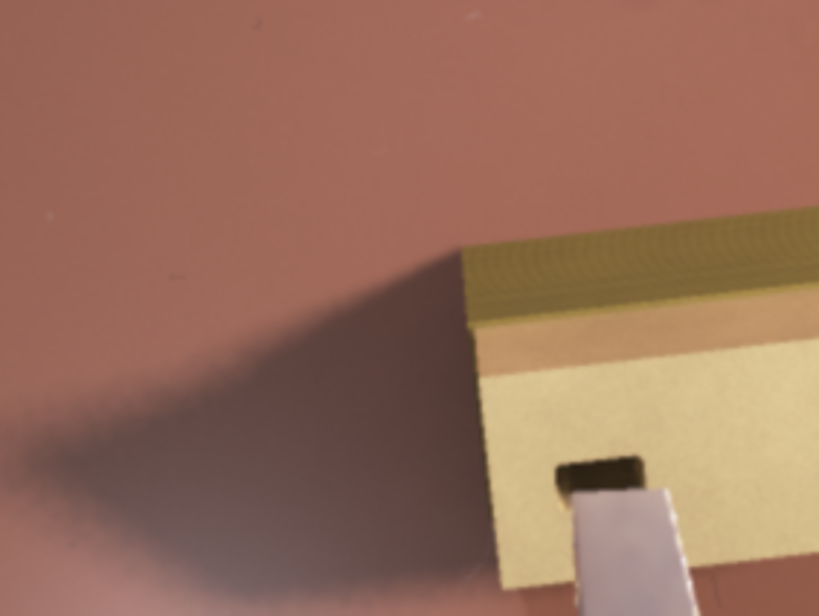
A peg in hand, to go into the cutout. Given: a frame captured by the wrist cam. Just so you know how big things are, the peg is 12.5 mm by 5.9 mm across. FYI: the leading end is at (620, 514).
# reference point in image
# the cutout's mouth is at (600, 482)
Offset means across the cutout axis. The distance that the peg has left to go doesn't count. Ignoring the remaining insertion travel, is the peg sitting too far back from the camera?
No.
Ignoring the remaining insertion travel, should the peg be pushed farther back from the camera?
Yes.
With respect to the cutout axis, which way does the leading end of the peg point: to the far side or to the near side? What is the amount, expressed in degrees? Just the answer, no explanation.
Near side, 2°
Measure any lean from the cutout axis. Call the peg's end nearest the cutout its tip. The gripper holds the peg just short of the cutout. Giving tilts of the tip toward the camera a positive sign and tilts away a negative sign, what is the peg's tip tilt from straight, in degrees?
+2°
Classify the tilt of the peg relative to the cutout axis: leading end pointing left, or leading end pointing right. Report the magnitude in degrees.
Right, 4°
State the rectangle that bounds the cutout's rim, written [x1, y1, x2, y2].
[553, 454, 648, 511]
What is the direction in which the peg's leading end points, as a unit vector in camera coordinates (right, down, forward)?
[0.04, -0.01, 1.00]
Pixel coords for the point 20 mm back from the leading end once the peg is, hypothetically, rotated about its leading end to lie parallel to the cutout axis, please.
(641, 577)
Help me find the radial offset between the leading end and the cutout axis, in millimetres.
8.0 mm
